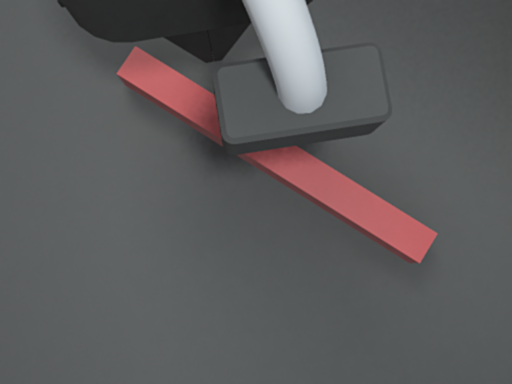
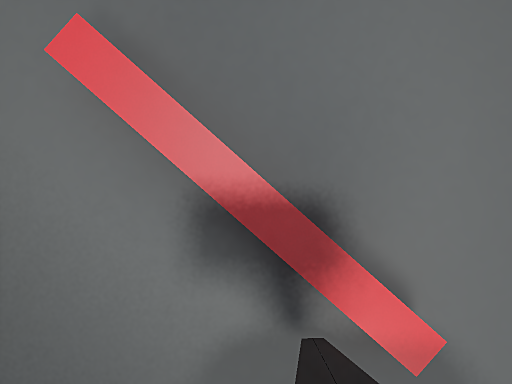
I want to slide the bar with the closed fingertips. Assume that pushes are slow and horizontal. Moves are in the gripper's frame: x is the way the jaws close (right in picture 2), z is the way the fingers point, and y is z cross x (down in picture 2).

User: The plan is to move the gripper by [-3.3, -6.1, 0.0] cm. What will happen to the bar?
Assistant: It slides along with almost no turn.
